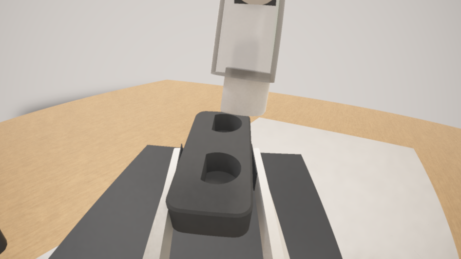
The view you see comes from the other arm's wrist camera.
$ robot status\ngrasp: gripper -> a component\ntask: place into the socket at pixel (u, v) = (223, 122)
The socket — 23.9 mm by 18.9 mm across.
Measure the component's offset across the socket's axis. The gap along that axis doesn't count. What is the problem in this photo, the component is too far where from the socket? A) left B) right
B
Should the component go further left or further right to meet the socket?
left
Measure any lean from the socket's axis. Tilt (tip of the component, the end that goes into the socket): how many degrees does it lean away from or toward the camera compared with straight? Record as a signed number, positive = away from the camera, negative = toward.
-15°
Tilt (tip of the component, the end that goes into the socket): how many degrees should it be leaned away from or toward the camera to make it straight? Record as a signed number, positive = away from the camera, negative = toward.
15°
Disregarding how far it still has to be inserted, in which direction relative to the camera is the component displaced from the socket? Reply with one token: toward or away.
toward
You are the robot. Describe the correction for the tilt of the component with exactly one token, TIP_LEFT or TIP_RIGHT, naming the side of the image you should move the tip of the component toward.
TIP_RIGHT
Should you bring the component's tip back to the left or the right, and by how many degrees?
The right, 6°
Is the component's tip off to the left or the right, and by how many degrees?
The left, 6°
